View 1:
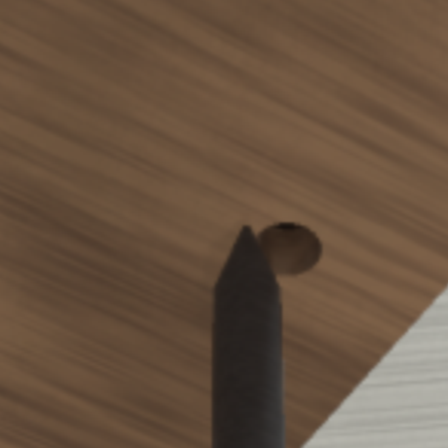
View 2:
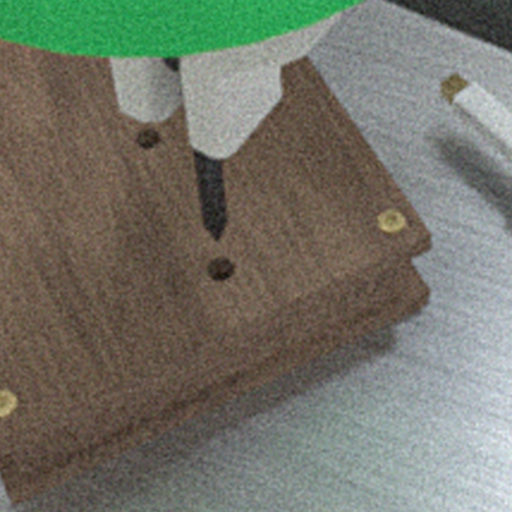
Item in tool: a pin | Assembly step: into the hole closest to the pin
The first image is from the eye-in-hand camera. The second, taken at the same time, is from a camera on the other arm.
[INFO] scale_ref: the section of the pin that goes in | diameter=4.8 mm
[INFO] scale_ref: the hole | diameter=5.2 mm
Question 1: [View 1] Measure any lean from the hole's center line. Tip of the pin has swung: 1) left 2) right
1

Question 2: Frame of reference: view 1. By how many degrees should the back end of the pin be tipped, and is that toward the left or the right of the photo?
2°, toward the left.

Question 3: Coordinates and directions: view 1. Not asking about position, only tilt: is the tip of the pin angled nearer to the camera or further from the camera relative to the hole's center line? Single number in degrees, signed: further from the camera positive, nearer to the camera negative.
0

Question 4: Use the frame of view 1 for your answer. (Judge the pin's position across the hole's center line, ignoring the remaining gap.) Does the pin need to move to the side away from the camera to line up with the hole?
Yes

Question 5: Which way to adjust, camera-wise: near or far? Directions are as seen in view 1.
Far.

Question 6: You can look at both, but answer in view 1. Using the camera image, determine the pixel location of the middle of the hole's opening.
(287,249)

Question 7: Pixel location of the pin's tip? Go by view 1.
(246,228)

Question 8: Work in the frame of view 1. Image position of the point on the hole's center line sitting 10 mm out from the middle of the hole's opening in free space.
(284,339)

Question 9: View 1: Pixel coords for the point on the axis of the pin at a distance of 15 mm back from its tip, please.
(247,370)

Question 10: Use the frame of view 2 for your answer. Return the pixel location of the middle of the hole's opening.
(221,269)

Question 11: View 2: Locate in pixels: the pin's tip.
(217,240)

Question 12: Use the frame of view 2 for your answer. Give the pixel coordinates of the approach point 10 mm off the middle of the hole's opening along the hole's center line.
(215,239)

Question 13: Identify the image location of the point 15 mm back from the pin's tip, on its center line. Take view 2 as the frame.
(212,195)

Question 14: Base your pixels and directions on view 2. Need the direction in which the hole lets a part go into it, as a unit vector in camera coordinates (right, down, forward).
[0.06, 0.66, 0.74]

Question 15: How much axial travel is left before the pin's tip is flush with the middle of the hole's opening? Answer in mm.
2.2 mm

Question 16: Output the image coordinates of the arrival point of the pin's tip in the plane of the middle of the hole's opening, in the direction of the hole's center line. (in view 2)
(219,247)

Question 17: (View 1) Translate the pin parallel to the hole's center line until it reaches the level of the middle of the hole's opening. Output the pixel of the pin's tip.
(247,209)
